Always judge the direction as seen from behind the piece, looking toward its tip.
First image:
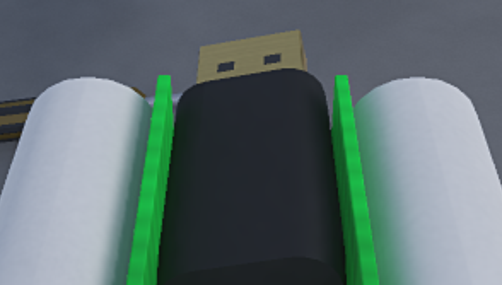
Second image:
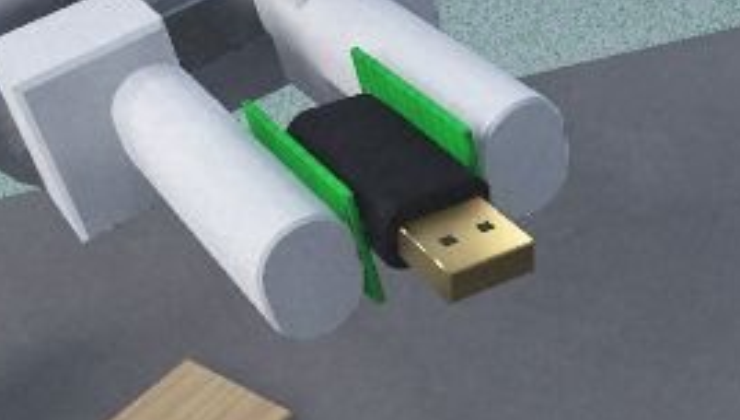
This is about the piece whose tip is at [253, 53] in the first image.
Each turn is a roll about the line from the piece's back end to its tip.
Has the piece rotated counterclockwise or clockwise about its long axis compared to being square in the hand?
Counterclockwise
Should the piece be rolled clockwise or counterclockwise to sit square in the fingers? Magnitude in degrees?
Clockwise, 11 deg
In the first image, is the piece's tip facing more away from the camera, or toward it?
Away
